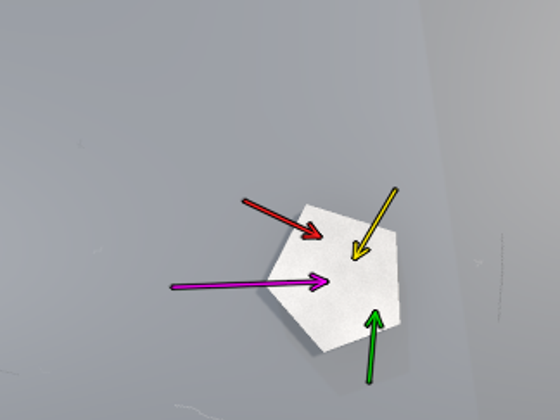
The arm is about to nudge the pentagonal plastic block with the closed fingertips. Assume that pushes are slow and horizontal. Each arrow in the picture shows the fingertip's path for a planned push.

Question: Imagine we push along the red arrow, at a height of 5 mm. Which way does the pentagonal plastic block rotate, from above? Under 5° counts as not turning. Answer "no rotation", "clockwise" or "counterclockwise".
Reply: clockwise
